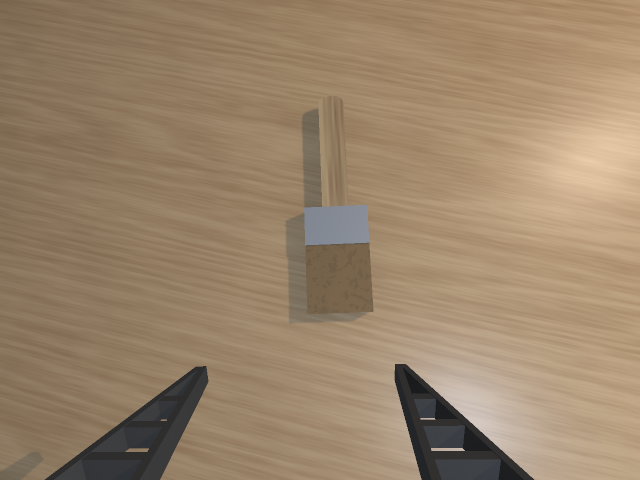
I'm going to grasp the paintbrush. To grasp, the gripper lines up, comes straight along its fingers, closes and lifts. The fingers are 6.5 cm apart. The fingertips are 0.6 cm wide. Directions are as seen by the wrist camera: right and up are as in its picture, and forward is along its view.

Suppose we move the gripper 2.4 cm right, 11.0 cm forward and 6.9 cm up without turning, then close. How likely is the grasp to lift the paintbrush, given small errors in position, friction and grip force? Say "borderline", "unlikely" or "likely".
borderline

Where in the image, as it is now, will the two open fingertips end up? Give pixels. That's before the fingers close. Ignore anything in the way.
(296, 206) and (393, 204)

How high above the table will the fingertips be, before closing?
1.4 cm
